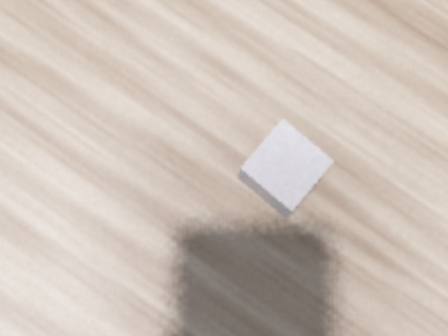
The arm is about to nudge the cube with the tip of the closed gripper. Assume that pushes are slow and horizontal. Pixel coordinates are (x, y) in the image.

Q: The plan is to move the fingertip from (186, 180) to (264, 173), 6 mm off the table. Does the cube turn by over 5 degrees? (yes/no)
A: no
